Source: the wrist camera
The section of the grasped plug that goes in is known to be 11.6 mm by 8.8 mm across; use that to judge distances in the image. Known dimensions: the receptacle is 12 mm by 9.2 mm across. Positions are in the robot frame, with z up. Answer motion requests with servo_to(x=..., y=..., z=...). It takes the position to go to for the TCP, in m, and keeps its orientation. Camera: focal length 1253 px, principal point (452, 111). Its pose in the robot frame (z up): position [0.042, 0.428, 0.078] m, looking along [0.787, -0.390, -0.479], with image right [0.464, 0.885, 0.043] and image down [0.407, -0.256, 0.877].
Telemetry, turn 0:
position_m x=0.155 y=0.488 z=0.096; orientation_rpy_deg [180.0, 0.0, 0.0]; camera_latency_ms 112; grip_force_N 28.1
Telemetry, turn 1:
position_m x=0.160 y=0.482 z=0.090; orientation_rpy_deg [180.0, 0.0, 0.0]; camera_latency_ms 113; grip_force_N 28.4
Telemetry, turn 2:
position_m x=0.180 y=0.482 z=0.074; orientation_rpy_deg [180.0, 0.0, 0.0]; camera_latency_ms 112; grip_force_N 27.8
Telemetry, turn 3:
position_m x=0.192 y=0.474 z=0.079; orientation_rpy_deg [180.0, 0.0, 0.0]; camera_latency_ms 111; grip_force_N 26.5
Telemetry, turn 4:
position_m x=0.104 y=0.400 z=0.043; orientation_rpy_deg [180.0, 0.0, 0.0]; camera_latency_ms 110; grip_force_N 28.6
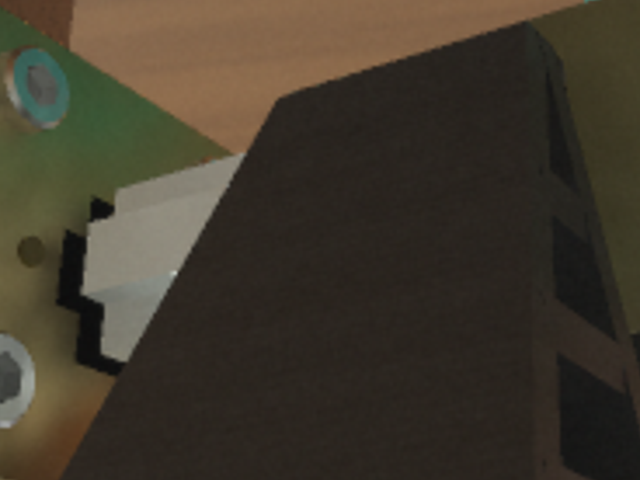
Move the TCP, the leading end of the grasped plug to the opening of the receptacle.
servo_to(x=0.104, y=0.398, z=0.043)

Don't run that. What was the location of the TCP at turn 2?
x=0.180 y=0.482 z=0.074

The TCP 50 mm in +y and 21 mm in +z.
servo_to(x=0.104, y=0.450, z=0.064)
